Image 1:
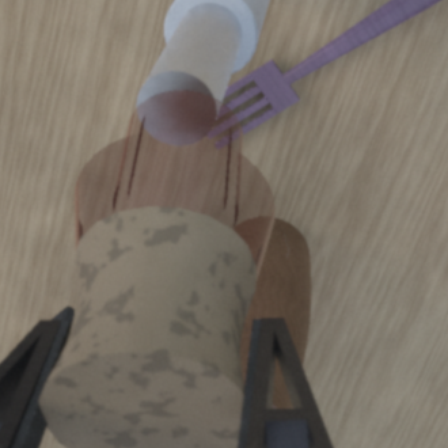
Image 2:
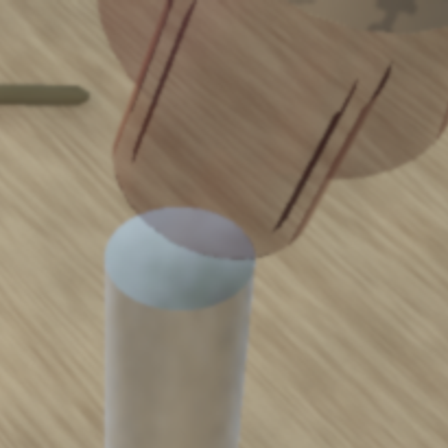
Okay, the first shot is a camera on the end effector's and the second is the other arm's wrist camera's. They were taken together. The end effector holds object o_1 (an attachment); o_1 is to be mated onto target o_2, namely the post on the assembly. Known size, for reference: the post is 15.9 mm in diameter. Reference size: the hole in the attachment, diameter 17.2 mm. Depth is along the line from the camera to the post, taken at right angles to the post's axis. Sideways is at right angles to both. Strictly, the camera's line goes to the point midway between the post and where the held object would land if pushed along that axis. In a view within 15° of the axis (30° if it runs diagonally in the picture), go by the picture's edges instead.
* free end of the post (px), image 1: [176, 109]
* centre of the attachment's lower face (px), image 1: [186, 134]
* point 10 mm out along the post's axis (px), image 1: [167, 128]
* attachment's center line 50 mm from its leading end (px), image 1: [156, 352]
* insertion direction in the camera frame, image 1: [0.01, -0.44, 0.90]
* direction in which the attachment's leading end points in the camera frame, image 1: [-0.03, -0.68, 0.73]
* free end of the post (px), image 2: [179, 257]
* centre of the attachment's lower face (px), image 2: [214, 175]
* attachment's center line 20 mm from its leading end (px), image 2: [281, 27]
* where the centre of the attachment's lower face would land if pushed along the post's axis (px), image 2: [209, 246]
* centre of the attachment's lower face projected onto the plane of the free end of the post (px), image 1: [193, 116]

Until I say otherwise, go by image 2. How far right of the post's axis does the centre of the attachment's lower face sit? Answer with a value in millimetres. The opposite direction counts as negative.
3

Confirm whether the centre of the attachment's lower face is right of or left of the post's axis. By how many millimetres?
right, 3 mm

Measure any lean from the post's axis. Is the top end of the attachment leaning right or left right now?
Right

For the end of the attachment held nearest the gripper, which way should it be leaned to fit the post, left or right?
left

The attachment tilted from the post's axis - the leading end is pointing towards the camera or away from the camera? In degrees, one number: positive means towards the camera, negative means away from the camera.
-8

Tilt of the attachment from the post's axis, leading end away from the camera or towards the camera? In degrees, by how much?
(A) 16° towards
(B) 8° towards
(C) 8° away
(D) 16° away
C

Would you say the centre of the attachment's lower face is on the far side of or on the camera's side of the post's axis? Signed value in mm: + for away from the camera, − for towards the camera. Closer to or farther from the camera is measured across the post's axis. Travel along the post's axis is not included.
2

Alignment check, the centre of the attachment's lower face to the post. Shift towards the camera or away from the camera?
towards

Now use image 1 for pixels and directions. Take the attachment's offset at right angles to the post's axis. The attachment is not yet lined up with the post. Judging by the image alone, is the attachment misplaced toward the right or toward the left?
Toward the right
